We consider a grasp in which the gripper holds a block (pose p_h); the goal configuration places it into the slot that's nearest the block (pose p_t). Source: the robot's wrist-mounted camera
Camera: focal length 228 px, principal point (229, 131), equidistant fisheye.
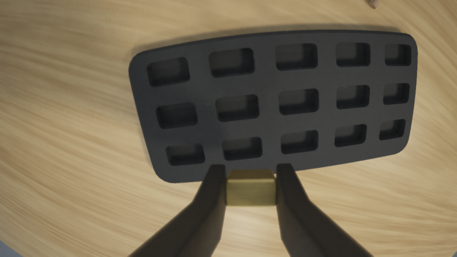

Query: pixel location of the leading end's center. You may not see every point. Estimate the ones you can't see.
(251, 180)

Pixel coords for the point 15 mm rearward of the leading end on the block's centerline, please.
(251, 189)

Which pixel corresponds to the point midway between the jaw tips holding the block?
(251, 183)

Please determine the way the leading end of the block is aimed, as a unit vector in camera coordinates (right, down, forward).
[0.09, -0.05, 0.99]

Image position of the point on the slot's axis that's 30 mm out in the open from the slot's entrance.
(244, 178)

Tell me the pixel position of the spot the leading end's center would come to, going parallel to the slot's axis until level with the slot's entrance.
(248, 155)

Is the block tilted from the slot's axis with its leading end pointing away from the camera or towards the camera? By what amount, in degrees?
20° away

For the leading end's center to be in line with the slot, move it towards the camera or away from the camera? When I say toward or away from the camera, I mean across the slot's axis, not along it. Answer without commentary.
towards

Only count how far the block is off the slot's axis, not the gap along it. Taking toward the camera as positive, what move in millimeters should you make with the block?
5 mm

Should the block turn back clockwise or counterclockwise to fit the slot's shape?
counterclockwise

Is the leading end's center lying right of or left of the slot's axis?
right

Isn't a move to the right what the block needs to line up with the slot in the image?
No
